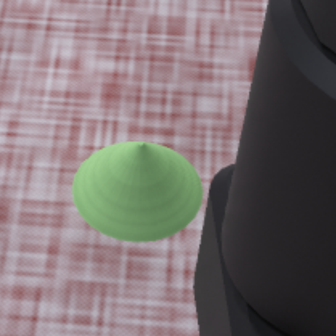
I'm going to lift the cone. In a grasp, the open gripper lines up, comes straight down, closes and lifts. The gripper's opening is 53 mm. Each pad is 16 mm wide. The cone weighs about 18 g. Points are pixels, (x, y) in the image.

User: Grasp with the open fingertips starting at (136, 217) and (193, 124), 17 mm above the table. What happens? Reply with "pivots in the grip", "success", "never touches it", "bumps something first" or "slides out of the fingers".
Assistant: slides out of the fingers
